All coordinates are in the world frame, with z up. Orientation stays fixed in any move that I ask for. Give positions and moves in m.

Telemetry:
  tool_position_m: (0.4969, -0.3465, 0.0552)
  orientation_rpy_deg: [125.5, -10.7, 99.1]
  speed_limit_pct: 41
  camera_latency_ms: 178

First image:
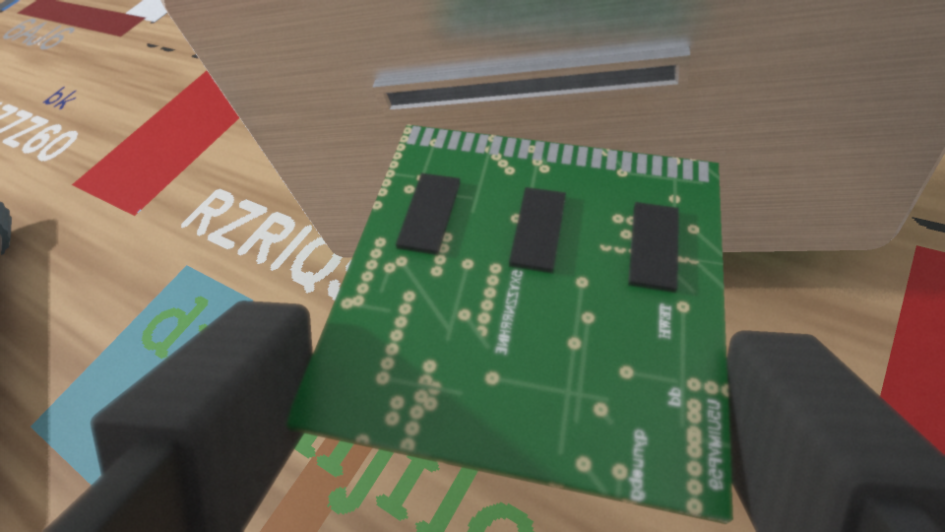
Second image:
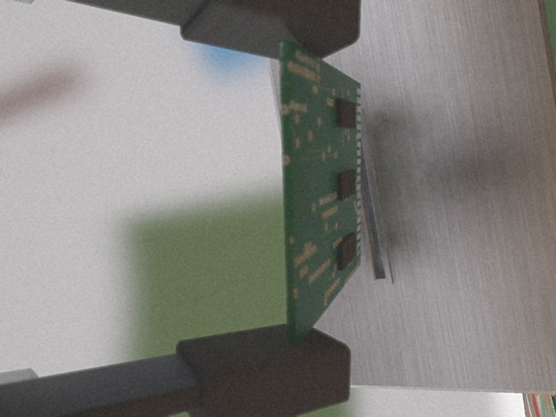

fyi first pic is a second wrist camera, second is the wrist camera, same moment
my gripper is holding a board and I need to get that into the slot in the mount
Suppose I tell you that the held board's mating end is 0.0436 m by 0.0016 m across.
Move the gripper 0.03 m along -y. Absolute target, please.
(0.4969, -0.3765, 0.0552)
